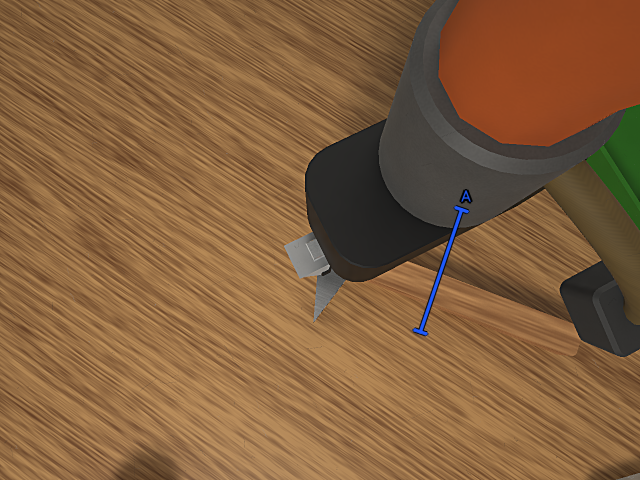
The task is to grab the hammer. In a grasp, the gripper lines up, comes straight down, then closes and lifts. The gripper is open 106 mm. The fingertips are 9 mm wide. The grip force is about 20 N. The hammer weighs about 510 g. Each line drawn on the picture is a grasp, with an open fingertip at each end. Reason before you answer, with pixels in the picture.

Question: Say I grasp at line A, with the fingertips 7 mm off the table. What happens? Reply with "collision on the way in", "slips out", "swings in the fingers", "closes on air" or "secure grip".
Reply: Open fingertips: [420, 331] and [461, 209]
Way in: clear.
The fingers overlap it by 13 mm from their tips.
Width at the pads: 25 mm
Once gripped, the pads press on it about 10° from head-on.
Weight: about 510 g
Center of mass: [354, 254], 71 mm horizontally from the middle of where it's gripped
That's more twist than the pads can resist.
Answer: swings in the fingers
